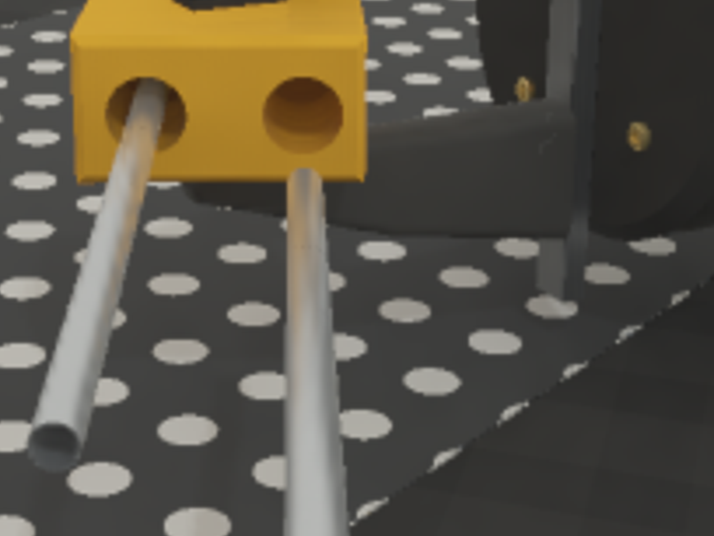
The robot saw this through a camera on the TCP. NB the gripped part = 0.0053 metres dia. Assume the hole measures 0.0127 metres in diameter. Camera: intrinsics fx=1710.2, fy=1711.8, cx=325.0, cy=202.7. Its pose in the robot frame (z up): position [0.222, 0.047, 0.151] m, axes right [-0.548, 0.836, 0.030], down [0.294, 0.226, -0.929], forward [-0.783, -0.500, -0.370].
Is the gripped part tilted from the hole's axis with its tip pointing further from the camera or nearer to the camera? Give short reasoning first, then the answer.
Tip at x=304, y=184
50 mm back along its center line: x=307, y=277
If it were straight, that would be at x=309, y=311
The difference has a component of 33.4 px nearer to the camera
At about 7.54 px/mm, that's 33.4 / 7.54 = 4.4 mm
Its tail end leans asin(4.4 / 50) = 5° that way, so its tip points further from the camera
=> Further
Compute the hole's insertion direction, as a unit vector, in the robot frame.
[-0.82, -0.57, -0.05]
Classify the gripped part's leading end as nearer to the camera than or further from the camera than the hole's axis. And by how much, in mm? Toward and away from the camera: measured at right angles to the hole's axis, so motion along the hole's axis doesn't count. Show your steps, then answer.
Tip at x=304, y=184, hole at x=302, y=115
Gap along the axis ≈ 12.4 mm
Pushed straight in, it lands at x=303, y=159
Its miss has a component of 43.9 px further from the camera
Scale that way ≈ 6.09 px/mm
Offset = 43.9 / 6.09 = 7.2 mm
=> Further, 7.2 mm
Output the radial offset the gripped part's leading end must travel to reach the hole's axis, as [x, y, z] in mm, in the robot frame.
[-0.1, -0.5, 7.2]
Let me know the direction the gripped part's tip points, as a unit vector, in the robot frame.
[-0.82, -0.56, -0.14]
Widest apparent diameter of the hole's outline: 81 px
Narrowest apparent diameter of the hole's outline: 77 px
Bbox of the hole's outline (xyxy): [262, 76, 343, 154]
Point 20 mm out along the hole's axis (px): x=304, y=153
